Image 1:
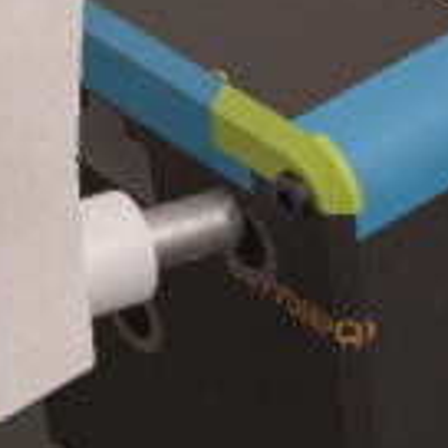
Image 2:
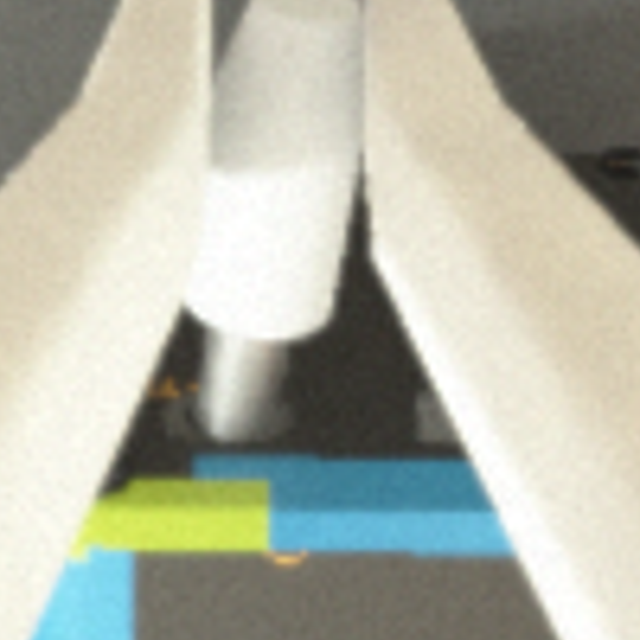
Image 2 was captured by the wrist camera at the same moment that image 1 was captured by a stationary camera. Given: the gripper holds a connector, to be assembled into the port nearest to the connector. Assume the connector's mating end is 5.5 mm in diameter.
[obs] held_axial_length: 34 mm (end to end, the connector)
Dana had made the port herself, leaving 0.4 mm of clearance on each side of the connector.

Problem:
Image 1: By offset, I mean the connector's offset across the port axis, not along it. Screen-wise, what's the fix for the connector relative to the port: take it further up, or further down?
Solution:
Take it further down on the screen.
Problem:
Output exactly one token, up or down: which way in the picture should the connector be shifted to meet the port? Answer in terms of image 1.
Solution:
down
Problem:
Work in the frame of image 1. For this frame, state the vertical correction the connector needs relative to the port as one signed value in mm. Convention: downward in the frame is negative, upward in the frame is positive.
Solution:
-2 mm
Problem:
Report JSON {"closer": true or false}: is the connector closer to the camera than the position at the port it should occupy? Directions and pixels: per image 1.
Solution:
{"closer": true}
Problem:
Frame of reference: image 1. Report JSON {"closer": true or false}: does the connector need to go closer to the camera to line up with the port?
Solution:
{"closer": false}
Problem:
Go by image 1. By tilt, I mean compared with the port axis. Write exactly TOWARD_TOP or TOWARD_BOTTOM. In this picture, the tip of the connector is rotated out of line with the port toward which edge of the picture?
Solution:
TOWARD_BOTTOM
